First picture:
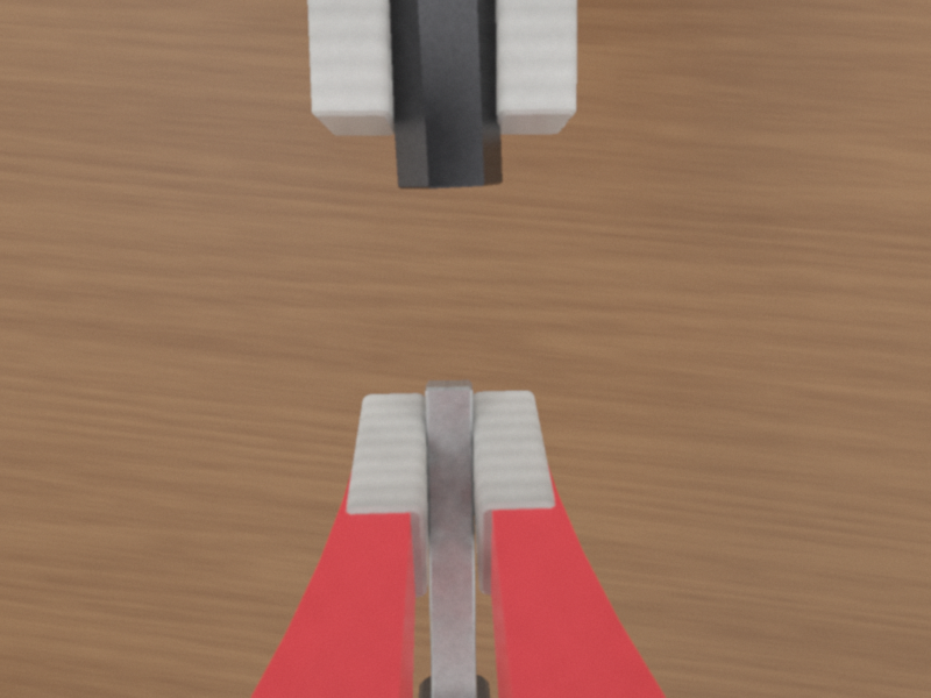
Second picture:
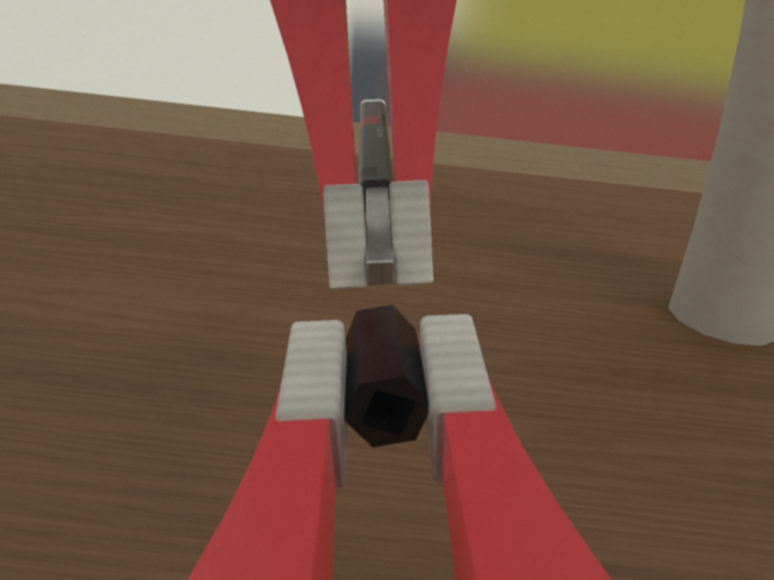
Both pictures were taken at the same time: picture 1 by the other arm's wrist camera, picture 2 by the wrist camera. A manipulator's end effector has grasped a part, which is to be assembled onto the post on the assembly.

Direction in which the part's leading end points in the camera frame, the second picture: [-0.08, -0.40, 0.91]
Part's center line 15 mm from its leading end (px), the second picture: [384, 376]

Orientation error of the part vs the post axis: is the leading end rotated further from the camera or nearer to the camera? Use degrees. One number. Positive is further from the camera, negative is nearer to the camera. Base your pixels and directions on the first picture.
7.0

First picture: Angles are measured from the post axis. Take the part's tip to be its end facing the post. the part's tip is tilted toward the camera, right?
no
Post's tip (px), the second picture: [380, 273]
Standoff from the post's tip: 26.3 mm
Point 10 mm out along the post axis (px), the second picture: [381, 296]
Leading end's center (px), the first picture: [450, 186]
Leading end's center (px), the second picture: [379, 334]
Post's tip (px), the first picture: [449, 383]
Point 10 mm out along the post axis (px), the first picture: [447, 310]

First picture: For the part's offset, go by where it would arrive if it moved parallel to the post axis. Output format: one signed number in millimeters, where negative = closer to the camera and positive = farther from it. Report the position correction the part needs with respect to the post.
1.5

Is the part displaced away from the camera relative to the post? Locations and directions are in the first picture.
No

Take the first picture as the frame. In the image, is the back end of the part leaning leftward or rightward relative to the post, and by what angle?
Leftward, 2.0°

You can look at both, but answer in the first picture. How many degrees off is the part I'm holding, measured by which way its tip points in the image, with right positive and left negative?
2.0°

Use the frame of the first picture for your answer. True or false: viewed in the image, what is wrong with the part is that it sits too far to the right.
True
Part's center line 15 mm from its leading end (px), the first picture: [444, 64]

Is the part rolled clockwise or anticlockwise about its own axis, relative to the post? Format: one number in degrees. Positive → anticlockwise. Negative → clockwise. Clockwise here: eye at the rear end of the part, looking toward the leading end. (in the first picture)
-23.1

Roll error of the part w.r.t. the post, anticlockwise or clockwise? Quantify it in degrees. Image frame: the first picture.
23.1° clockwise
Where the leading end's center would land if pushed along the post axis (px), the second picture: [377, 267]
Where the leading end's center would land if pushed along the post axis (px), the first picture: [454, 385]
